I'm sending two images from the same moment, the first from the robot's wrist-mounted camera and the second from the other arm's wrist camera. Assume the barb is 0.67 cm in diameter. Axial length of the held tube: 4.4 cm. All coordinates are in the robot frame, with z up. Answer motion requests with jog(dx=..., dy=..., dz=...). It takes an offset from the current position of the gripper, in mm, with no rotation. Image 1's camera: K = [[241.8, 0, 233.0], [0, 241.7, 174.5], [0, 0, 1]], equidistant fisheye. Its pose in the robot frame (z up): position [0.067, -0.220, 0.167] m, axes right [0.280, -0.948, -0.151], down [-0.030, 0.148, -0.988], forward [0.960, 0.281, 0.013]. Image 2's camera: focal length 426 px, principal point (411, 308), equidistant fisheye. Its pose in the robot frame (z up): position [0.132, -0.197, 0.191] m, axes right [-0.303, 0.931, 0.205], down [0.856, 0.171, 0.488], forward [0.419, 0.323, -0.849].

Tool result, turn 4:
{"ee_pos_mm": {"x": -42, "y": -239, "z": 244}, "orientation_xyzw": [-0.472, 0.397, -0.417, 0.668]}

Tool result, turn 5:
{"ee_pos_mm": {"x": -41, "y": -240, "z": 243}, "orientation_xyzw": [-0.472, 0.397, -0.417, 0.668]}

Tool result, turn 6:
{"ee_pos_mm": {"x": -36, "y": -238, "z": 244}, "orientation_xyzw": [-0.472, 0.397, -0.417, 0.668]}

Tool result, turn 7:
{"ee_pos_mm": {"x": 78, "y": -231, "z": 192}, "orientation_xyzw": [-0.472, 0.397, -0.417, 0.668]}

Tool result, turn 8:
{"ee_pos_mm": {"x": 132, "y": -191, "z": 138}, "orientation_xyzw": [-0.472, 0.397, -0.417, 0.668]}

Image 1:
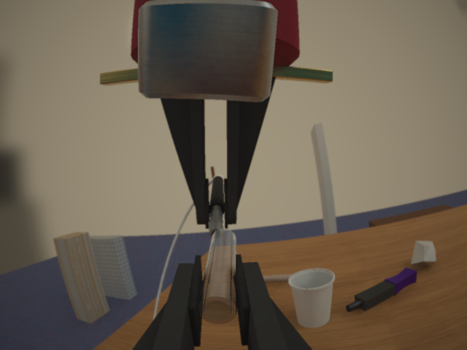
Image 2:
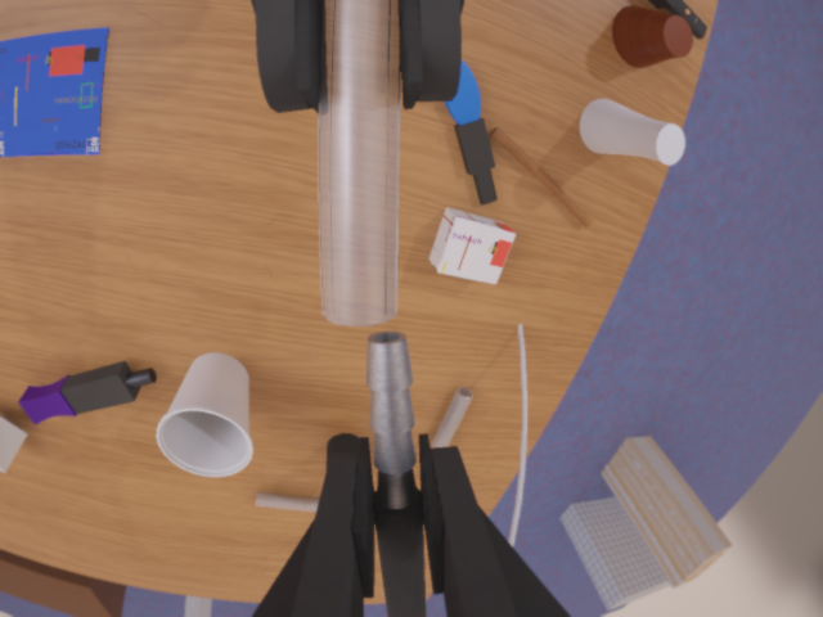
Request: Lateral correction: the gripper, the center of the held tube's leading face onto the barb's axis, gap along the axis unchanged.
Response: jog(dx=-1, dy=3, dz=1)
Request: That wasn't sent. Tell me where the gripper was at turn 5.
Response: {"x": -41, "y": -240, "z": 243}
